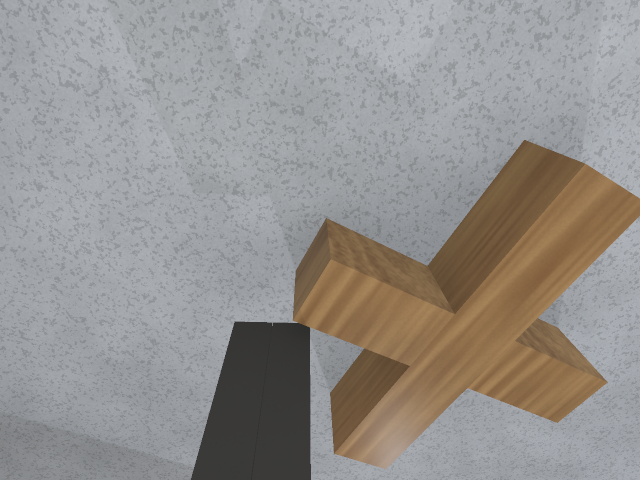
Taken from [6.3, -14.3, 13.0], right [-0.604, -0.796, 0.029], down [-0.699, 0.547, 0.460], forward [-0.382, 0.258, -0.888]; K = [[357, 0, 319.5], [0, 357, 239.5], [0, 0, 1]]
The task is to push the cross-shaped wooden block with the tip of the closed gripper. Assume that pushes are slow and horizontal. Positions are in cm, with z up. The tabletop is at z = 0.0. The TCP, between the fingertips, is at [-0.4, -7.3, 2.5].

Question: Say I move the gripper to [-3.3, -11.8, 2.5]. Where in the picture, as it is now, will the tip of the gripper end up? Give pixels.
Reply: [413, 323]

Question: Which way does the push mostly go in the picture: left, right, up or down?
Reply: right

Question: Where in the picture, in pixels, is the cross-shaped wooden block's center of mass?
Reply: [446, 324]

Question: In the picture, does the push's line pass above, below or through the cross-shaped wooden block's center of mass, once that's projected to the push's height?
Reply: Above it

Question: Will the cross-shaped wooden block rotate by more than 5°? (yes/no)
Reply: yes

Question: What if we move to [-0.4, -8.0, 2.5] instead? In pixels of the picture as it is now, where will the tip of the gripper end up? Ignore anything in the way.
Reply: [285, 326]

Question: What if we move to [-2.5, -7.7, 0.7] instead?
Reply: [313, 330]

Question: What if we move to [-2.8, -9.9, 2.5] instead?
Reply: [362, 339]
